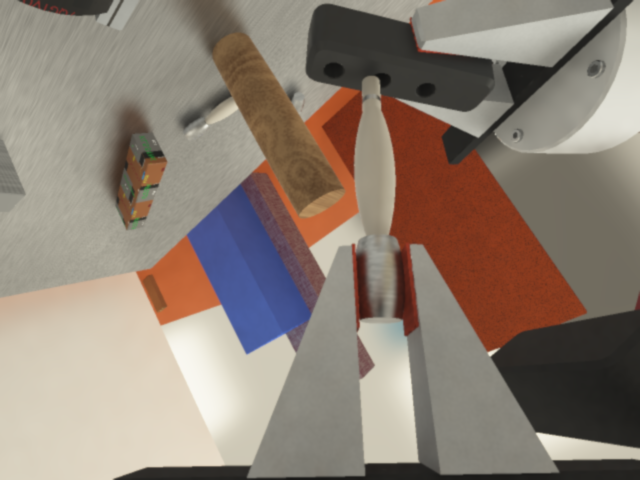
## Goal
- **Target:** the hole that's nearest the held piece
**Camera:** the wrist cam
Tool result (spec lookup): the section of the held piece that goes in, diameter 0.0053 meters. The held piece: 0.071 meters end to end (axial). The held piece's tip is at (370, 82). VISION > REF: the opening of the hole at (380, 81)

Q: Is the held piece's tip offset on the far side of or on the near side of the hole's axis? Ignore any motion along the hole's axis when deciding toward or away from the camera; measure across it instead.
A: Near side
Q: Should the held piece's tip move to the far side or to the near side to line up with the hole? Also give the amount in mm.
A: Far side, 2.2 mm
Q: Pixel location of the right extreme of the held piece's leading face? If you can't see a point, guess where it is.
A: (379, 81)
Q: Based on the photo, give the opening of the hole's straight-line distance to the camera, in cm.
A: 12.8 cm
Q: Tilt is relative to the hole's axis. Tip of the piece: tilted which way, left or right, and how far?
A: 2° to the left
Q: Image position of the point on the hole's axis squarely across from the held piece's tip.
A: (380, 86)
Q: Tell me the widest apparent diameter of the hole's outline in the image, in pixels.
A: 20 px
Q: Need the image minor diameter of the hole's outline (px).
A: 14 px
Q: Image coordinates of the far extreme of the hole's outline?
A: (380, 88)
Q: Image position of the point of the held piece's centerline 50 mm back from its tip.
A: (377, 237)
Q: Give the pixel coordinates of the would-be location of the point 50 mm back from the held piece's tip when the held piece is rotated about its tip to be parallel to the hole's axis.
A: (370, 237)
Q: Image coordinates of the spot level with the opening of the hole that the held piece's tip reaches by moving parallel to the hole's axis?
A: (370, 76)
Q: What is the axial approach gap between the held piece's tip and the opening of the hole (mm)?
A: 2.2 mm
